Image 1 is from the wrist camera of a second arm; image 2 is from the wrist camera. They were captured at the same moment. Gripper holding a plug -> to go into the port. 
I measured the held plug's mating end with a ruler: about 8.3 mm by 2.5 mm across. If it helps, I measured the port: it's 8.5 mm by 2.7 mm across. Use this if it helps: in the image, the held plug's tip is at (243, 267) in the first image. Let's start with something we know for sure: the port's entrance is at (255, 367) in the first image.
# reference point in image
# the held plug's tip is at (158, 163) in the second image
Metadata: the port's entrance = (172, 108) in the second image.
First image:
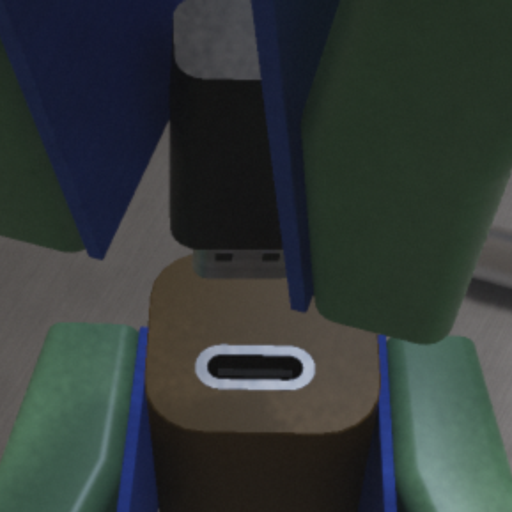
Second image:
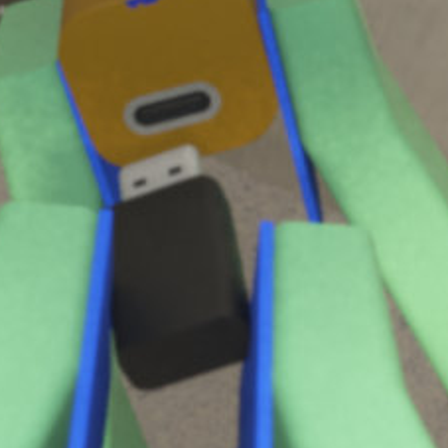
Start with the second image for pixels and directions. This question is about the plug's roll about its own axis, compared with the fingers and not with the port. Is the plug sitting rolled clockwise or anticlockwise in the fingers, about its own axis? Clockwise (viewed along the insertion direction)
Anticlockwise

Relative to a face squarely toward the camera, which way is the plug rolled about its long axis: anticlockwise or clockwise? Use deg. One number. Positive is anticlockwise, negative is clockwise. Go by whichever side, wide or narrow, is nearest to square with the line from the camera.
14

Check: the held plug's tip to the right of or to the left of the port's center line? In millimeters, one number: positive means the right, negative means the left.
-1.5

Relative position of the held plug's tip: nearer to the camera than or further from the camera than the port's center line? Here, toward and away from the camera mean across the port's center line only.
Nearer

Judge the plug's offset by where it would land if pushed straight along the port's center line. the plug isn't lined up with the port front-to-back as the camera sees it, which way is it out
forward, toward the camera

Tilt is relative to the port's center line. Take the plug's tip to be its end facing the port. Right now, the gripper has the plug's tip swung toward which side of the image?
Left

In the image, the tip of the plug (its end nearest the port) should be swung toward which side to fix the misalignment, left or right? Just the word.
right

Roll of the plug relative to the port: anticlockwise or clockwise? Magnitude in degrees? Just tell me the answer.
4° anticlockwise

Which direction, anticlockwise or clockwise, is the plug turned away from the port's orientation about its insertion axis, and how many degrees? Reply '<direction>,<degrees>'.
anticlockwise,4

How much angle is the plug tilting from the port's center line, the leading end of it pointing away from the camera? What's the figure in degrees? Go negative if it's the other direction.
-6
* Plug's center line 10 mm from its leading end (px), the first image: (252, 191)
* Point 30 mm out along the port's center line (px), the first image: (262, 105)
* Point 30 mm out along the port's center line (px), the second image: (176, 290)
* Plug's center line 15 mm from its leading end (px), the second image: (174, 270)
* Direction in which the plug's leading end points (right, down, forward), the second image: [-0.13, -0.74, 0.66]
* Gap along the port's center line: 11.8 mm
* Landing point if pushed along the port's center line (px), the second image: (158, 99)
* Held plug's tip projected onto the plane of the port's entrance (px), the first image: (242, 353)

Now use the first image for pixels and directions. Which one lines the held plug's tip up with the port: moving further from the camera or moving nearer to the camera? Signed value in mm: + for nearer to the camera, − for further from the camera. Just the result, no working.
1.5

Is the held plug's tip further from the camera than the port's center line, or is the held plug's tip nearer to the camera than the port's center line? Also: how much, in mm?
1.5 mm further
